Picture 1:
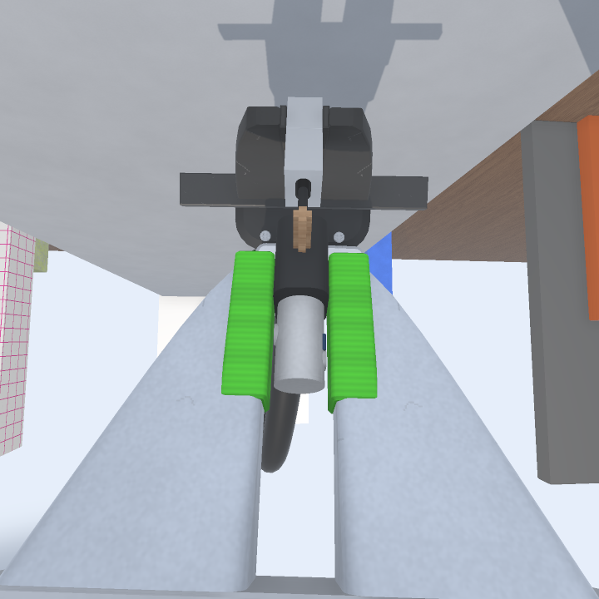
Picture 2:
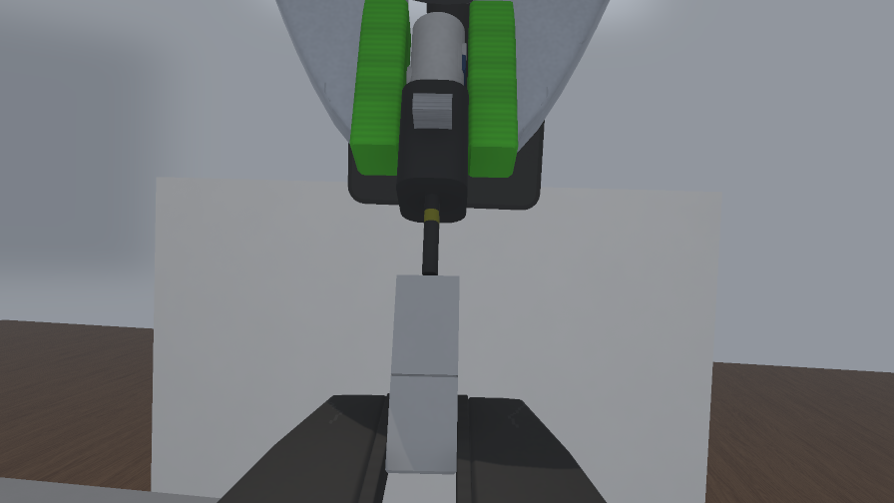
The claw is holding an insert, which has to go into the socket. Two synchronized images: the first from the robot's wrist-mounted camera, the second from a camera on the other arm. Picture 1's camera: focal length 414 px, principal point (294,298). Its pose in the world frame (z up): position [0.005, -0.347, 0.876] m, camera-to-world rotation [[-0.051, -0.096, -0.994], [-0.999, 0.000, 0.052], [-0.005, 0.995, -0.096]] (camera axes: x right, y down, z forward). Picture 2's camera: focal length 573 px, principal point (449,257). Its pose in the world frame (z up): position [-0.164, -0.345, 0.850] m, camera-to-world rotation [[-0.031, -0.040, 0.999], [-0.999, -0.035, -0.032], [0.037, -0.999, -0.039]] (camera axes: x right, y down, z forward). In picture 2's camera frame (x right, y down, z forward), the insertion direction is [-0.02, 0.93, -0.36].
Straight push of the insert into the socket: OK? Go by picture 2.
Yes. It's lined up and straight, so push it straight in.
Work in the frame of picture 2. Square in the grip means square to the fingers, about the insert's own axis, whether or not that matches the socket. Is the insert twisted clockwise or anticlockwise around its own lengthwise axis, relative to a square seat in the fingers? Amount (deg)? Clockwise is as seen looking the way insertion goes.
0 degrees
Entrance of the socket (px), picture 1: (303,189)
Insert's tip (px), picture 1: (303,195)
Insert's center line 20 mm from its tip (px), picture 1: (301,271)
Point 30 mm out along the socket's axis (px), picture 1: (300,309)
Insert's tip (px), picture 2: (429,277)
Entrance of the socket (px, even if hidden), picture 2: (429,288)
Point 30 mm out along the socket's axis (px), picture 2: (436,107)
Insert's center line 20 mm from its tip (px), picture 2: (434,153)
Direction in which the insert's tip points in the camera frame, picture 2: [-0.02, 0.93, -0.36]
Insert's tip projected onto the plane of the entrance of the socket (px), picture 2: (429,288)
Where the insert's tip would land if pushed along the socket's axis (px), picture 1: (303,189)
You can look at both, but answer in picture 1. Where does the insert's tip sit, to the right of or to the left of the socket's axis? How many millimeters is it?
0.0 mm
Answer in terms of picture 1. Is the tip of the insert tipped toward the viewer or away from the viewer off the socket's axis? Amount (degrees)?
0 degrees
